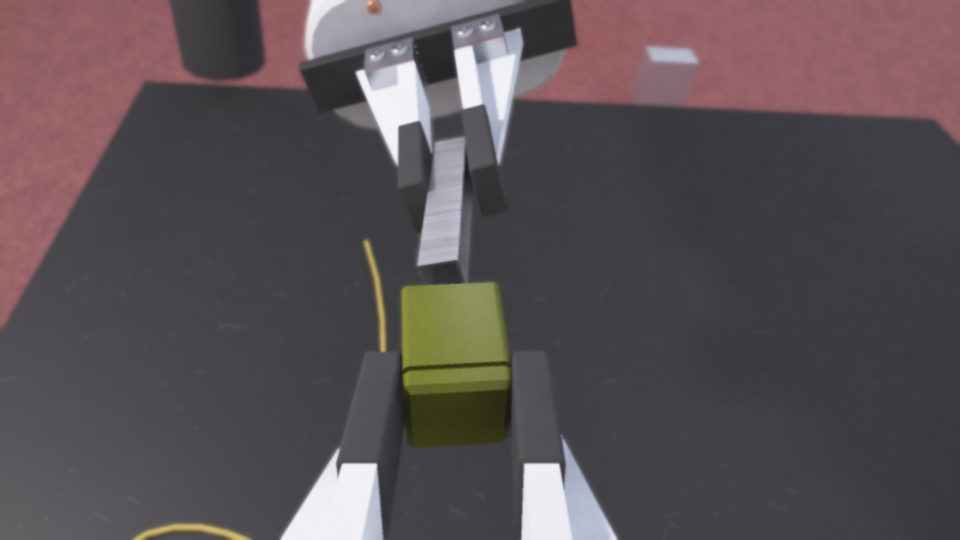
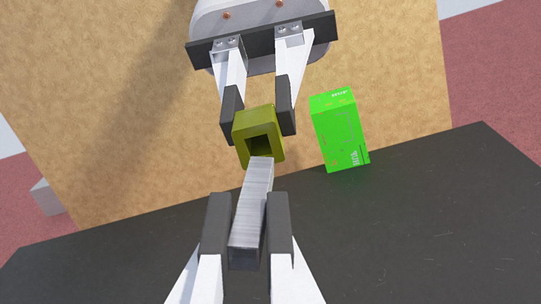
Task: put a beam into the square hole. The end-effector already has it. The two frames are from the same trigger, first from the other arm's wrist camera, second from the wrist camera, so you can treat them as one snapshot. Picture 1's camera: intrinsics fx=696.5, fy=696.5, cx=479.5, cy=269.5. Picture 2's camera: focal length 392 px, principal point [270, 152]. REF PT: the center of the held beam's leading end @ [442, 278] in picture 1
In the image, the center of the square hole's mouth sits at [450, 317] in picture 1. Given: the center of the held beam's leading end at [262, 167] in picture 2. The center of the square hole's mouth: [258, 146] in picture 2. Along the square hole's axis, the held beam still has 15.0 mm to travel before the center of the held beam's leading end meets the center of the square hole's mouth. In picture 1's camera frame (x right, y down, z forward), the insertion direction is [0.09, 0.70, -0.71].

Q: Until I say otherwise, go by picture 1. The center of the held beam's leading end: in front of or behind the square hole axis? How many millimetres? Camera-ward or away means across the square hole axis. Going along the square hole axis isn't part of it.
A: behind, 3 mm
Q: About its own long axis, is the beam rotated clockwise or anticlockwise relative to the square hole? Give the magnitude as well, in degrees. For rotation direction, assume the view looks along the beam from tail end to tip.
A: clockwise, 15 degrees
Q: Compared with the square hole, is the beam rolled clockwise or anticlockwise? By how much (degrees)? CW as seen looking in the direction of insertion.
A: clockwise, 15 degrees
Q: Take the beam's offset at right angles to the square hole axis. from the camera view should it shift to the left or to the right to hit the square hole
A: to the right
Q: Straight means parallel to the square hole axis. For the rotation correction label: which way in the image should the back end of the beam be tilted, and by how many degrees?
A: Left, 7°
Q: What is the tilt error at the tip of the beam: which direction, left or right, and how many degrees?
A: Left, 7°
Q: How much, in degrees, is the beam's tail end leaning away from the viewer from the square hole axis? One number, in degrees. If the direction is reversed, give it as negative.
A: 2
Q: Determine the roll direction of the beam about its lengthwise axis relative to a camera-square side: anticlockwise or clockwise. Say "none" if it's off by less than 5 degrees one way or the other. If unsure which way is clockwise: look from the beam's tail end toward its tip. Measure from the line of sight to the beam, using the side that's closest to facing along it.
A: clockwise
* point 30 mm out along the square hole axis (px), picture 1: [443, 228]
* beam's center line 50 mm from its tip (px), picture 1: [454, 160]
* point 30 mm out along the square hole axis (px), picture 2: [257, 179]
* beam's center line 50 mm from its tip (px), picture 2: [244, 250]
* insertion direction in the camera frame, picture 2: [-0.02, -0.44, 0.90]
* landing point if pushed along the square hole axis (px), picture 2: [262, 151]
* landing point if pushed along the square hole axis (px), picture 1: [445, 325]
